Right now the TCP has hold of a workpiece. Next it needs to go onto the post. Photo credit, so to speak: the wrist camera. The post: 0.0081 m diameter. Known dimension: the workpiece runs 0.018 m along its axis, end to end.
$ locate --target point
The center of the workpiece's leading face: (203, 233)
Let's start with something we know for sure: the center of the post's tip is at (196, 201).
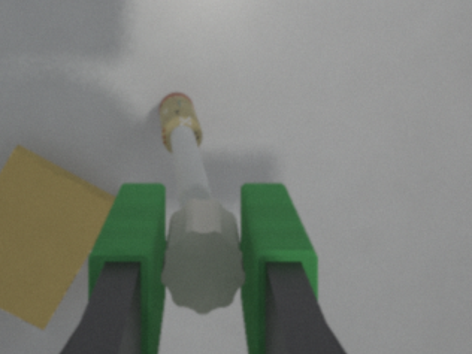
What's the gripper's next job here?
Swing the workpiece's tail end 5 degrees to the right and 4 degrees further from the camera, pivoting on its leading end. Then slide it straight on.
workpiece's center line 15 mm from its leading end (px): (203, 264)
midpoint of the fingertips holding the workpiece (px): (203, 241)
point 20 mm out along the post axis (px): (204, 237)
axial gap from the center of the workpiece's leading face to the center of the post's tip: 18 mm
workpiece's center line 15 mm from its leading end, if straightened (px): (210, 268)
